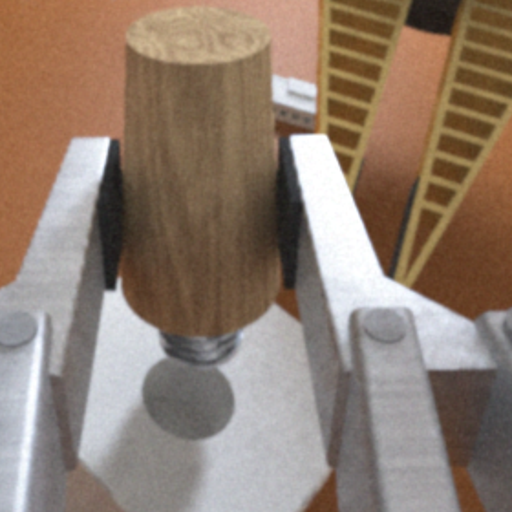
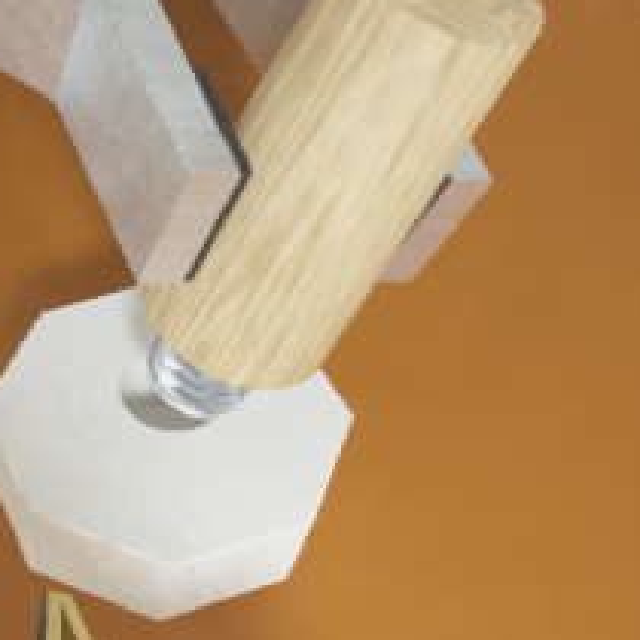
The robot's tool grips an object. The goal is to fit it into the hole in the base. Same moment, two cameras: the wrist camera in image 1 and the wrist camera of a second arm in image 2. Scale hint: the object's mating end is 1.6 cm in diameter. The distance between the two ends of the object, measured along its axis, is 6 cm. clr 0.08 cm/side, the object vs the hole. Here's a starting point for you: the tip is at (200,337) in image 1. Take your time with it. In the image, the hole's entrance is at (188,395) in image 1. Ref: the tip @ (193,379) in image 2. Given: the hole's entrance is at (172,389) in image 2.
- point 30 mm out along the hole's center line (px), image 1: (231,286)
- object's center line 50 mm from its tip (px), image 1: (198,96)
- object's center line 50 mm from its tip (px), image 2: (387,74)
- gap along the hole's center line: 9.0 mm
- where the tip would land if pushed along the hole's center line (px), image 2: (184,417)
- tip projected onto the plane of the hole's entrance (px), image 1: (189,366)
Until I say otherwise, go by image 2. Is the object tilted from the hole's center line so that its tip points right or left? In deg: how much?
left, 15°
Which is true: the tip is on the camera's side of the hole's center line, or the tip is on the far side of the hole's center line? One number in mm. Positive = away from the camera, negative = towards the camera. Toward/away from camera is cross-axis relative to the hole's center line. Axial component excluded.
-5.4
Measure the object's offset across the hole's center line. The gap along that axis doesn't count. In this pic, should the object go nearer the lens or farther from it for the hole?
Farther
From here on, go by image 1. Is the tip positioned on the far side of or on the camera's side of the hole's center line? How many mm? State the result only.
far side, 5.8 mm
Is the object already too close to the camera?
No
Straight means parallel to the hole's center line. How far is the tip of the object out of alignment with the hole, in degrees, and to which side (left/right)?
15 degrees, right
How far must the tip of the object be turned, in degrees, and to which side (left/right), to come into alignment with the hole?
15 degrees, left
